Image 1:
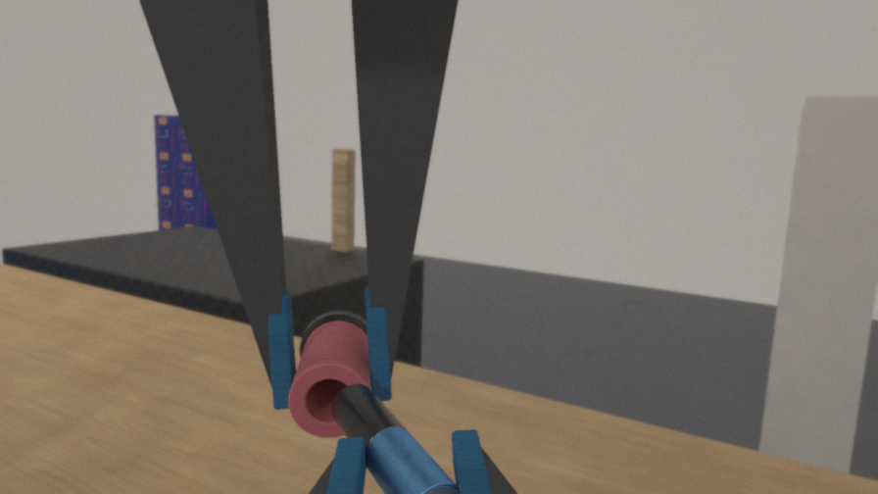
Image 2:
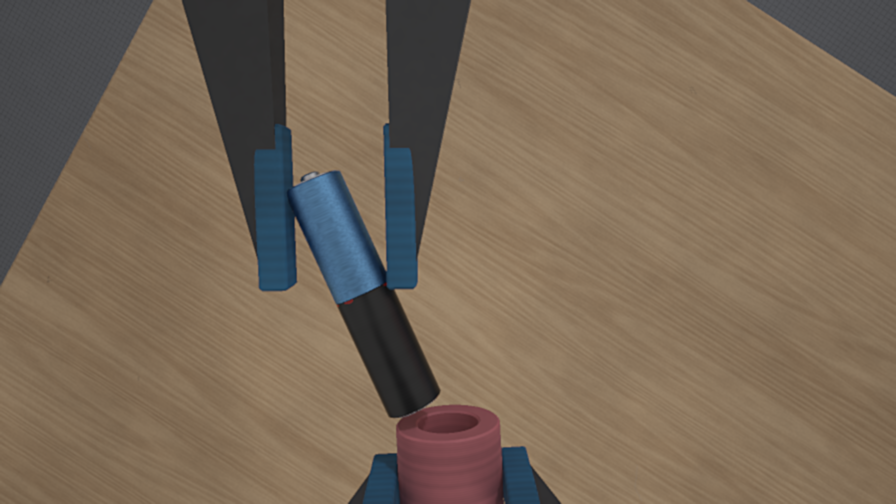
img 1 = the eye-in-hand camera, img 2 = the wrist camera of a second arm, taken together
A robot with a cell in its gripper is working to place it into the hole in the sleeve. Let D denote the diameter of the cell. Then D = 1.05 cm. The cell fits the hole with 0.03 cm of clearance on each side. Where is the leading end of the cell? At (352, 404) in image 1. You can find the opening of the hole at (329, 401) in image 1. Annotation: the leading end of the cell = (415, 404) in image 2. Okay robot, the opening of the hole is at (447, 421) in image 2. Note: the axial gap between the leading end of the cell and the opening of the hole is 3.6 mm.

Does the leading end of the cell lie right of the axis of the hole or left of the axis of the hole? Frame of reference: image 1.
Right
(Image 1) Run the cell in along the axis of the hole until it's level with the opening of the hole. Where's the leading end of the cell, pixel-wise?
(353, 397)
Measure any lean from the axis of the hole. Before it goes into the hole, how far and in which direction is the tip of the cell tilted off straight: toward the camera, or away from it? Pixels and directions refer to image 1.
4° away from the camera
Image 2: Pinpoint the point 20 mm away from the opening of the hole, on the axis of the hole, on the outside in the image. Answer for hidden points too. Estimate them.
(442, 312)
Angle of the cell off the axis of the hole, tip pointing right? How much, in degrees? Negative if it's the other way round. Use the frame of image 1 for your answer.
-21
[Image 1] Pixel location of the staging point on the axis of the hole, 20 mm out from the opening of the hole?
(320, 447)
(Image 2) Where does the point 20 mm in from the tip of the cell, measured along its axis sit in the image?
(368, 304)
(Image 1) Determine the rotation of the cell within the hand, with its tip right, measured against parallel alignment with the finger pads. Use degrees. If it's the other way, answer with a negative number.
-23
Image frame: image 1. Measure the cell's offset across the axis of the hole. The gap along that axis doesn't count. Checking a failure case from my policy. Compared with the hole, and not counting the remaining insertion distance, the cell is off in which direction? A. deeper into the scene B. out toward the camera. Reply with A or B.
B
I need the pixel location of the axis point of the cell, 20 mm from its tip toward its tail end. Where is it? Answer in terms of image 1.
(385, 445)
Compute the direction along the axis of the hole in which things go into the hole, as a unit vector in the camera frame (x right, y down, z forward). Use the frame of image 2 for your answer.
[0.05, 1.00, 0.06]
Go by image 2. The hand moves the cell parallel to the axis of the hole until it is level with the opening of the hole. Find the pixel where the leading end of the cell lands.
(416, 423)
